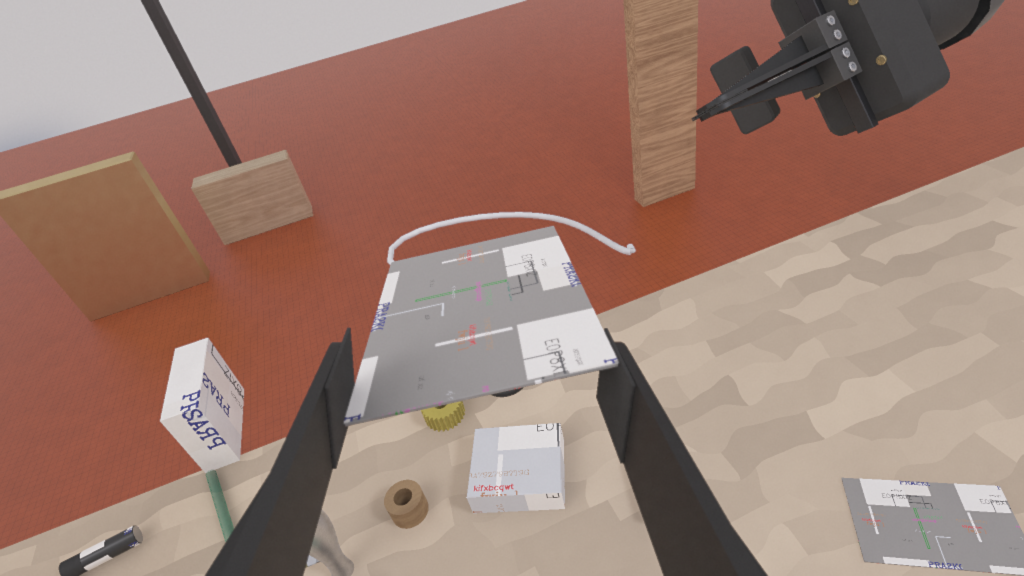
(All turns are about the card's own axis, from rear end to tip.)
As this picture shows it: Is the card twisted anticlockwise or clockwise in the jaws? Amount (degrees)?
Anticlockwise, 14 degrees
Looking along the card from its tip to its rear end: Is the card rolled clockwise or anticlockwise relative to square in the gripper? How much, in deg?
Clockwise, 14 degrees
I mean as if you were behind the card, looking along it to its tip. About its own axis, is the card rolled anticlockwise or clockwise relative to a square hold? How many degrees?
Anticlockwise, 14 degrees
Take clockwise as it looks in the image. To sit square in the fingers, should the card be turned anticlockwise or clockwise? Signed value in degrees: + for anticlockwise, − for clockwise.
-14
